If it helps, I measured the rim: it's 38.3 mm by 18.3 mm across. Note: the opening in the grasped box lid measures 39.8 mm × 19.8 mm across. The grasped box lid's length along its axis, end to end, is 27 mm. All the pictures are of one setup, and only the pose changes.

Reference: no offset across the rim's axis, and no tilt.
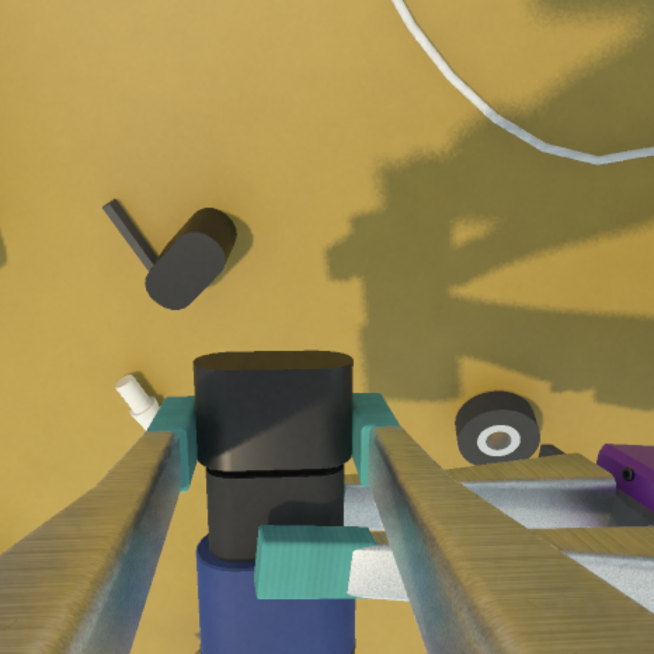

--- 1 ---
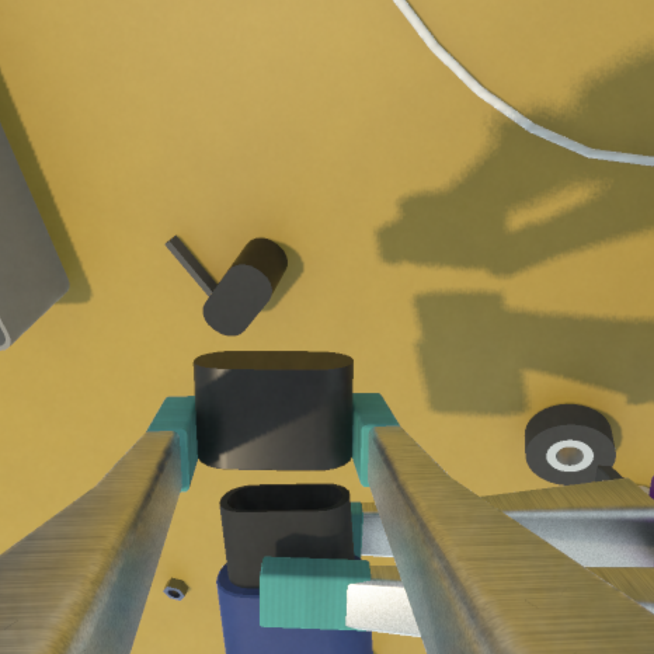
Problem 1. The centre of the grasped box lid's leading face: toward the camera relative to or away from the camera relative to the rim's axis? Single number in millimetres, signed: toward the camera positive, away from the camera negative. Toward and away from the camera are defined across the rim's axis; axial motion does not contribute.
6.4
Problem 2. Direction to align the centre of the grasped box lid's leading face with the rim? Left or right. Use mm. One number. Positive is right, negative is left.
1.4
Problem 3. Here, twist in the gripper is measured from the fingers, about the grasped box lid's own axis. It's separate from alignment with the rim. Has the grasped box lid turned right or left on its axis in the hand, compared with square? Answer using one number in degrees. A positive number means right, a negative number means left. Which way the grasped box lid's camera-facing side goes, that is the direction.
-6
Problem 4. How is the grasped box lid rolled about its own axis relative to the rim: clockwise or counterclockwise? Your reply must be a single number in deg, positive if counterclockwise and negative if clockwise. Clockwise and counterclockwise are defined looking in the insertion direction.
5
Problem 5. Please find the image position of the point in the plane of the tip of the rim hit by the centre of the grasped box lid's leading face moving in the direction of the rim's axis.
[280, 507]
